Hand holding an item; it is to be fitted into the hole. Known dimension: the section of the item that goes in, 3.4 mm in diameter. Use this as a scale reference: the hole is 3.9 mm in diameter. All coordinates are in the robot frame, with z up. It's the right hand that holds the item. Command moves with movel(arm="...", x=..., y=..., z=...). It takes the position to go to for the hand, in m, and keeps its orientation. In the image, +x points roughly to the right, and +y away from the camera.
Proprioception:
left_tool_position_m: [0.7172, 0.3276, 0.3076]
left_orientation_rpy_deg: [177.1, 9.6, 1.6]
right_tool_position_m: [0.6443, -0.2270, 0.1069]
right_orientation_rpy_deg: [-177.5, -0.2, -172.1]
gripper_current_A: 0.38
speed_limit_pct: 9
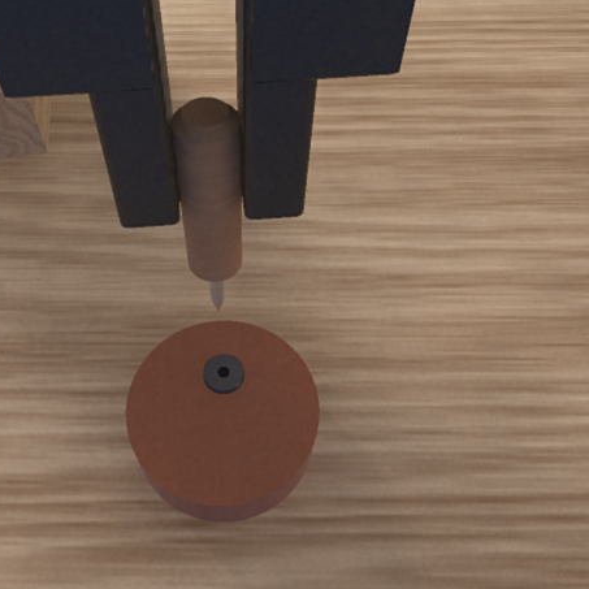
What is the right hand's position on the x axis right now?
0.6443
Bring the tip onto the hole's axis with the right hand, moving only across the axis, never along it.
movel(arm="right", x=0.6438, y=-0.2224, z=0.1069)
